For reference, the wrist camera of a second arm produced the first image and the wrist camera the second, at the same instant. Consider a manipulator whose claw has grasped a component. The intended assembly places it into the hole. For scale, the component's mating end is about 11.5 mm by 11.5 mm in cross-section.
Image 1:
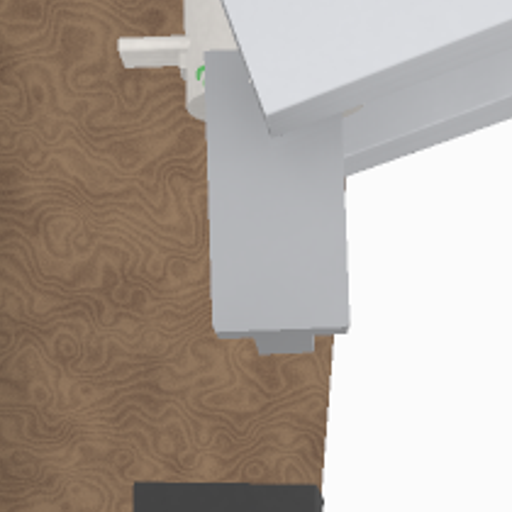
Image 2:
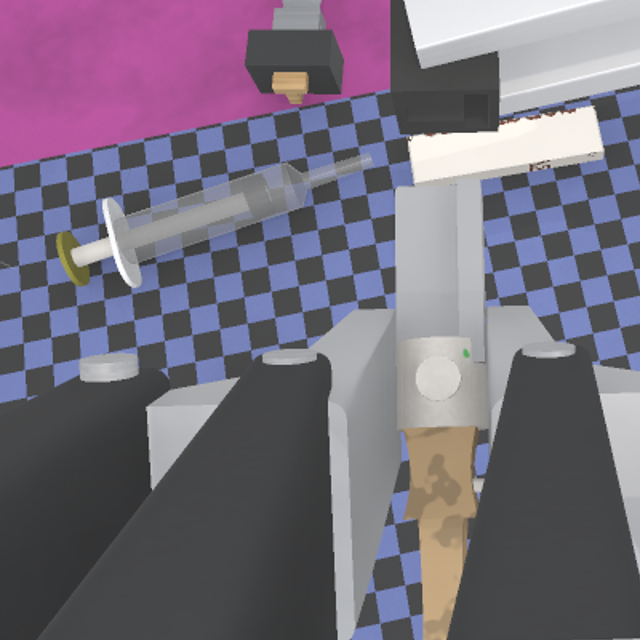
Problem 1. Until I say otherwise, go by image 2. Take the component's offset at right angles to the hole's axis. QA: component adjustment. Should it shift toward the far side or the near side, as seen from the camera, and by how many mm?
Far side, 3.9 mm

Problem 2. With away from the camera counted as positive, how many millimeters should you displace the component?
3.9 mm

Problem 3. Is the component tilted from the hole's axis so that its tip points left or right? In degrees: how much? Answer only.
0.3 degrees right

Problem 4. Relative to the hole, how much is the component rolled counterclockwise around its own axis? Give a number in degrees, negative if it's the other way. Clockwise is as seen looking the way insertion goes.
1.7
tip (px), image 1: [283, 342]
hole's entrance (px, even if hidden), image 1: [233, 490]
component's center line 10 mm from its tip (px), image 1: [280, 230]
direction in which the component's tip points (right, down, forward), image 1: [0.04, 1.00, -0.08]
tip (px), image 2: [439, 190]
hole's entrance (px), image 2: [447, 112]
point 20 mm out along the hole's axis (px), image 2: [450, 246]
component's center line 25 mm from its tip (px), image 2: [442, 373]
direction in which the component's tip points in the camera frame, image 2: [-0.03, -0.98, 0.20]
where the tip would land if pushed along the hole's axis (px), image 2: [437, 101]
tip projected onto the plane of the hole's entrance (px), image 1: [280, 492]
